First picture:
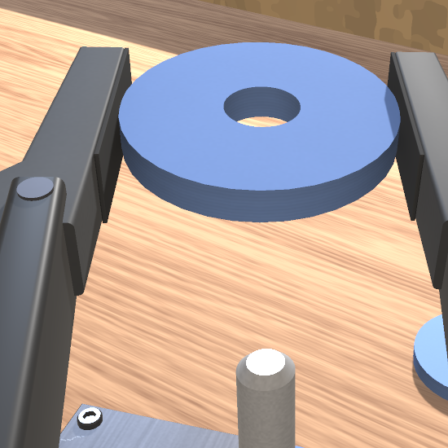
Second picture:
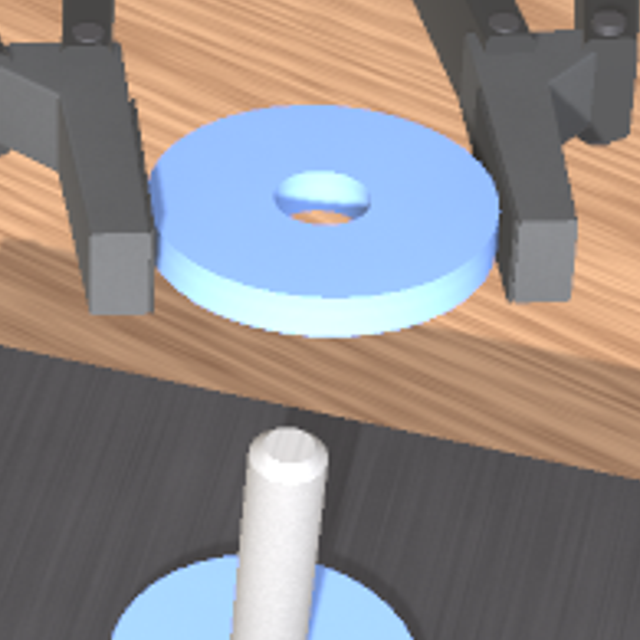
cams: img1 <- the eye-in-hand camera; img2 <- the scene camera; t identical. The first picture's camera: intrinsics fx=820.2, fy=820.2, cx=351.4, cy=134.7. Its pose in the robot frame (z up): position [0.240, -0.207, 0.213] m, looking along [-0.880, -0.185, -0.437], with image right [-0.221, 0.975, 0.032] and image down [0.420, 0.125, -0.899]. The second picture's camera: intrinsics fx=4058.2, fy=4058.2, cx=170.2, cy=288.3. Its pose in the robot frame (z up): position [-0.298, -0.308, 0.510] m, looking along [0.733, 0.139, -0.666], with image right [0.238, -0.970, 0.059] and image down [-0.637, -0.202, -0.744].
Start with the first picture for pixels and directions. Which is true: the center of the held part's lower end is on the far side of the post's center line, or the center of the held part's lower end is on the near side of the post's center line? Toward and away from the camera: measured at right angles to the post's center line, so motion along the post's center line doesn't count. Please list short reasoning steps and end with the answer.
The first picture: lower end at (261, 136), post at (265, 361)
The second picture: lower end at (320, 237), post at (289, 445)
Let g be the gap along the axis, d the offset away from the first picture's camera, and s the offset to the right in the first picture
s ≈ 0.0 mm
In the first picture it looks 38.4 mm out along the axis: 0.75 g + 0.66 d = 38.4
In the second picture it looks 28.6 mm out along the axis: 0.72 g - 0.68 d - 0.13 s = 28.6
Solving: g = 45.7 mm, d = 6.3 mm
So: far side
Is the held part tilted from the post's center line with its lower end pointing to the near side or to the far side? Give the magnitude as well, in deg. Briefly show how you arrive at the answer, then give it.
Lower end at (261, 136)
10 mm back along its center line: (262, 87)
If it were straight, that would be at (261, 84)
The difference has a component of 3.0 px to the near side
At about 2.25 px/mm, that's 3.0 / 2.25 = 1.3 mm
Its top leans asin(1.3 / 10) = 7° that way, so its lower end points to the far side
So: 7° to the far side
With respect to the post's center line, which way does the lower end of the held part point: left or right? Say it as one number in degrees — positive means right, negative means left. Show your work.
Lower end at (261, 136)
10 mm back along its center line: (262, 87)
If it were straight, that would be at (261, 84)
The difference has a component of 1.3 px right
At about 5.9 px/mm, that's 1.3 / 5.9 = 0.2 mm
Its top leans asin(0.2 / 10) = 1° that way, so its lower end points left
So: -1
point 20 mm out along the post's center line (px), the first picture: (264, 277)
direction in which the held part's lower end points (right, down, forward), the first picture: [-0.07, 0.83, 0.55]
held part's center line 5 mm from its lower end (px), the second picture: (322, 206)
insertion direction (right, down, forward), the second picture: [-0.06, 0.74, 0.67]
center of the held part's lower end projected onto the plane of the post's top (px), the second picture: (294, 476)
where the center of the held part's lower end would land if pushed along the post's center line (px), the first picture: (265, 340)
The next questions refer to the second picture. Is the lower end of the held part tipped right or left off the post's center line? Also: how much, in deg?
3° right
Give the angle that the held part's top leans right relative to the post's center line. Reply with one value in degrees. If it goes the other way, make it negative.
-3
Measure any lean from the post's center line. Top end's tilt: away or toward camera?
away
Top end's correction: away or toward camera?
toward
